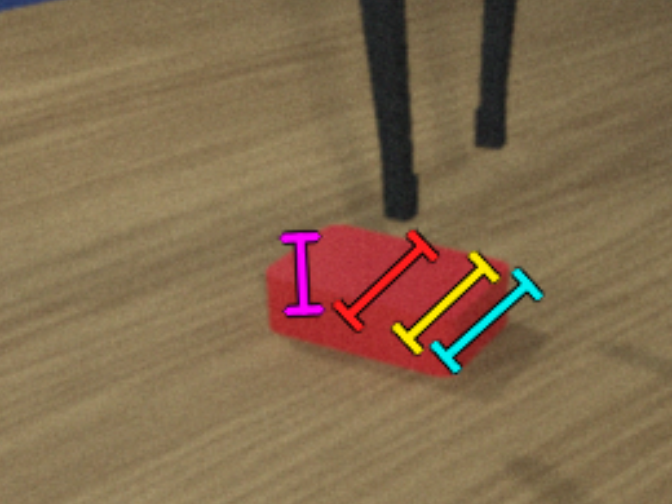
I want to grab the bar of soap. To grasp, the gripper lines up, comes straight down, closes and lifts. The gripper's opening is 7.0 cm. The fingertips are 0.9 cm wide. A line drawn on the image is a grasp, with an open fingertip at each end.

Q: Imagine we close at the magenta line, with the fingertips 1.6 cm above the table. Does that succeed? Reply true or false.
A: false
